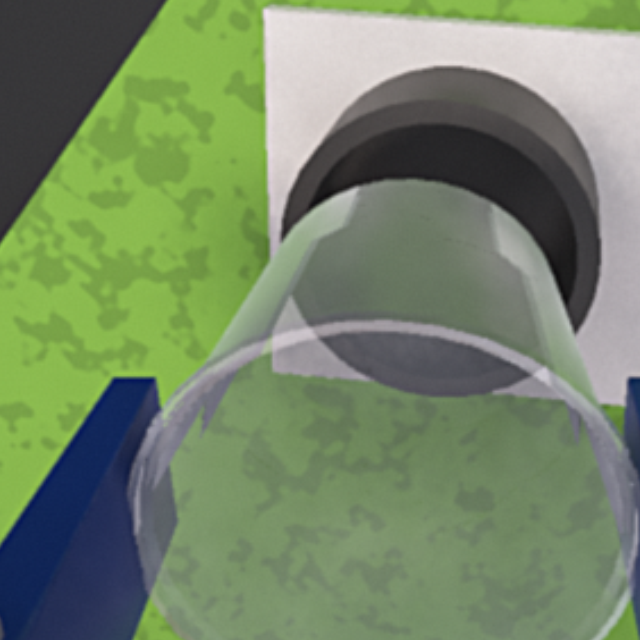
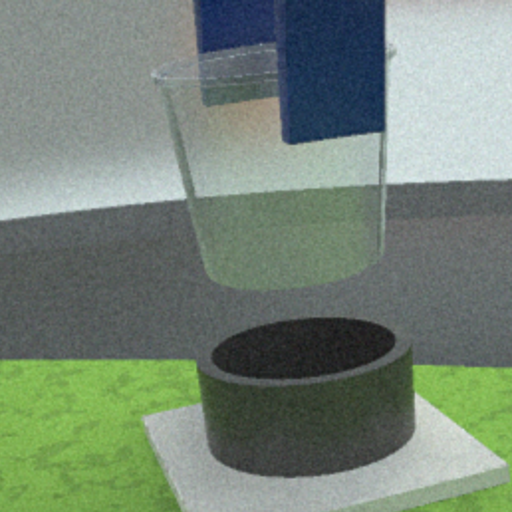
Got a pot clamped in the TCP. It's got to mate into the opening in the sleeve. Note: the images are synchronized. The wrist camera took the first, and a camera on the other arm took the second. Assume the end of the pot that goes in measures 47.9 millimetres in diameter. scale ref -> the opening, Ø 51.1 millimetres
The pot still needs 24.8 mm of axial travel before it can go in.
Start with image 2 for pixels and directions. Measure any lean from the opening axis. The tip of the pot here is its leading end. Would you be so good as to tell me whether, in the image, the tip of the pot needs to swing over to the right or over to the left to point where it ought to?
It needs to swing 2° over to the left.
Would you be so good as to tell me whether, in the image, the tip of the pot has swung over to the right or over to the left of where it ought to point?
It has swung 2° over to the right.
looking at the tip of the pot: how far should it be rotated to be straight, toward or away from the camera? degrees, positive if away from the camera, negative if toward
-6°
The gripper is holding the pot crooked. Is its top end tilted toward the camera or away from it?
toward
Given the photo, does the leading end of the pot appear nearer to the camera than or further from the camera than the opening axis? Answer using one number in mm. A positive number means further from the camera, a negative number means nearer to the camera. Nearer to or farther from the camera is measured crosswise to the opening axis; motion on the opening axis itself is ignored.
2
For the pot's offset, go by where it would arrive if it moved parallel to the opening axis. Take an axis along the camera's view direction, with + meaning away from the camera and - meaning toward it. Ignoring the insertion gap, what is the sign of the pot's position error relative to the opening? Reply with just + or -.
+
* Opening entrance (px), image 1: [438, 258]
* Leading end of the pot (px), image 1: [411, 315]
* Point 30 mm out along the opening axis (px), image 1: [416, 332]
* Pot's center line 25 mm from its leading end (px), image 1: [401, 403]
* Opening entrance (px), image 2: [303, 345]
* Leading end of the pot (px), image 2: [294, 256]
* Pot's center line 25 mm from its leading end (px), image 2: [284, 166]
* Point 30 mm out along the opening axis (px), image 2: [293, 238]
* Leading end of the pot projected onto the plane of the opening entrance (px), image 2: [302, 343]
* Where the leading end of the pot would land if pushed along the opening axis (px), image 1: [430, 256]
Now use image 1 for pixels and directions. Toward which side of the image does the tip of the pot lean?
Left
